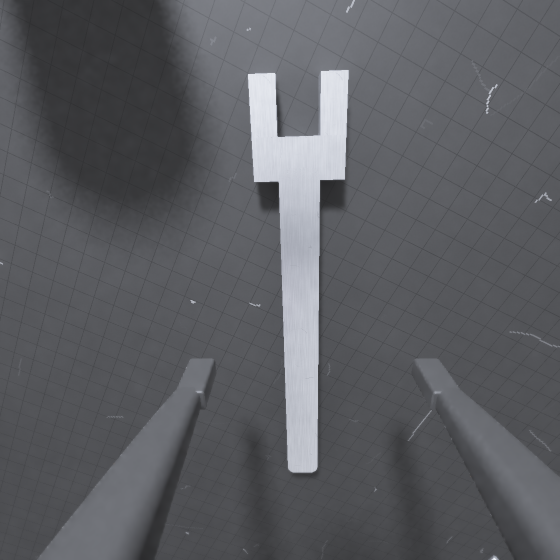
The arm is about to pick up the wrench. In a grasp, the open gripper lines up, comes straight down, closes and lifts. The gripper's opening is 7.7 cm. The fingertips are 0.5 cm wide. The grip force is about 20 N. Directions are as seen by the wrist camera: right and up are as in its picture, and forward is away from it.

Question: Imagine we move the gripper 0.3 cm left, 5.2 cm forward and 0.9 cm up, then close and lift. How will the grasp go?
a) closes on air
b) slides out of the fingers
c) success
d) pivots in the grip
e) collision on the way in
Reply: c
